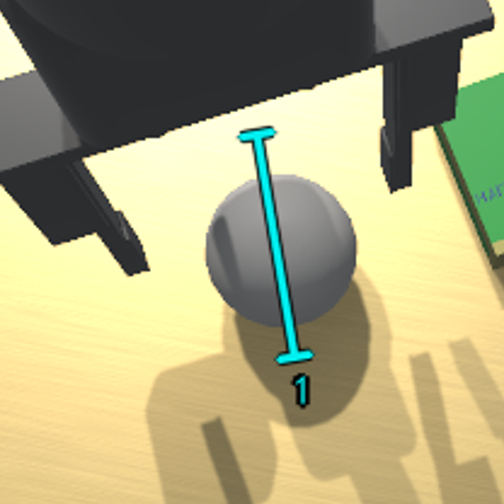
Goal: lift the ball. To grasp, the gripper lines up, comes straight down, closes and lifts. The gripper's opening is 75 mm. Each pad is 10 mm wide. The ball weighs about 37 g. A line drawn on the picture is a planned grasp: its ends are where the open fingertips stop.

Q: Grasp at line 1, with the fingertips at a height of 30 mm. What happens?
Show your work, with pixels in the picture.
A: Open fingertips: [256, 134] and [294, 357]
Way in: clear.
The fingers overlap it by 19 mm from their tips.
Width at the pads: 46 mm
Once gripped, the pads press on it about 10° from head-on.
Weight: about 37 g
Center of mass: [281, 250], 1 mm horizontally from the middle of where it's gripped
The pads can hold that.
Answer: It's held firmly, and lifts cleanly.
